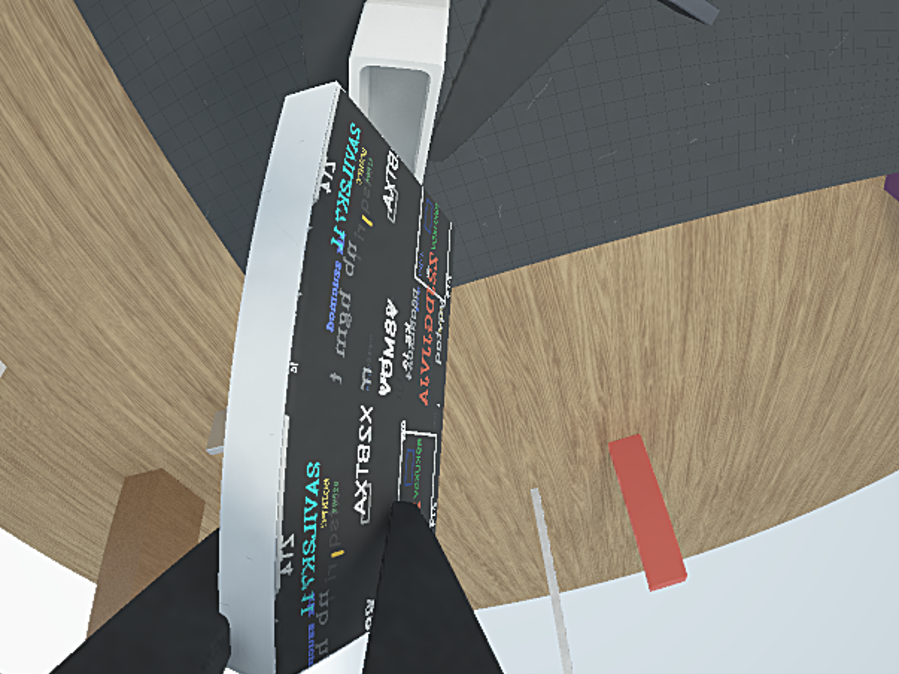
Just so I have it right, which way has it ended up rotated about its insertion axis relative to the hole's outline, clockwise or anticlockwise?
Anticlockwise

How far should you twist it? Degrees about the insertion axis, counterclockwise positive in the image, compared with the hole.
-27

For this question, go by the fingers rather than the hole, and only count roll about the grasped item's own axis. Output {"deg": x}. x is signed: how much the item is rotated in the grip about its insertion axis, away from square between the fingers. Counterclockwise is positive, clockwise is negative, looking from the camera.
{"deg": 20}

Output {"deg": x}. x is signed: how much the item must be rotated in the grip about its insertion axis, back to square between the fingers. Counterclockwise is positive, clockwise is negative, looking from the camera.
{"deg": -20}

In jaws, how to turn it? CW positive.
+20°

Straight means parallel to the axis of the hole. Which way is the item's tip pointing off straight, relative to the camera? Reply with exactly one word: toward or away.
toward

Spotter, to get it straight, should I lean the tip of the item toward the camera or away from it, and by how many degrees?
Away from the camera, 6°

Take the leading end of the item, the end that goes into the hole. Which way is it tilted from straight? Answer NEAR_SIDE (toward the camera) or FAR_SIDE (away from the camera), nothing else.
NEAR_SIDE

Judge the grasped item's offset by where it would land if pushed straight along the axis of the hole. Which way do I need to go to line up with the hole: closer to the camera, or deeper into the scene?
Deeper into the scene.

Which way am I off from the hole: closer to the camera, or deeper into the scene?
Closer to the camera.
